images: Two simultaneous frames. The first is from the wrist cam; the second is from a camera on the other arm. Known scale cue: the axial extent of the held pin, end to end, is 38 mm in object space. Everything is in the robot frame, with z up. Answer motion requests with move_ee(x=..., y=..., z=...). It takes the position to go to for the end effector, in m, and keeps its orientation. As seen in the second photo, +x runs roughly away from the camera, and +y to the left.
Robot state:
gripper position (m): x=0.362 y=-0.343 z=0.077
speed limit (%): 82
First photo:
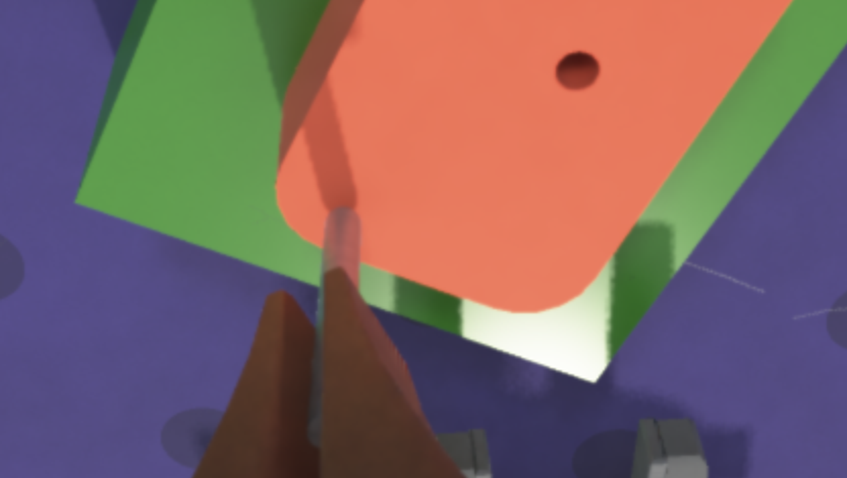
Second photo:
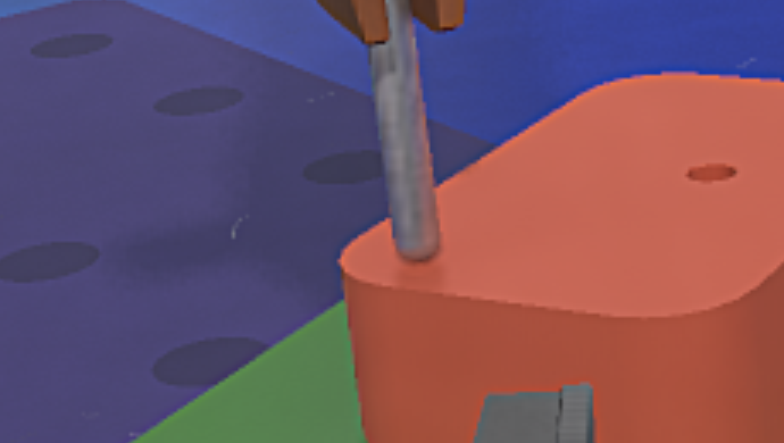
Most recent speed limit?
82%
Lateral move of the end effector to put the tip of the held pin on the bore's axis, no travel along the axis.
move_ee(x=0.377, y=-0.371, z=0.077)
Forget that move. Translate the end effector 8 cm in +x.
move_ee(x=0.442, y=-0.343, z=0.077)
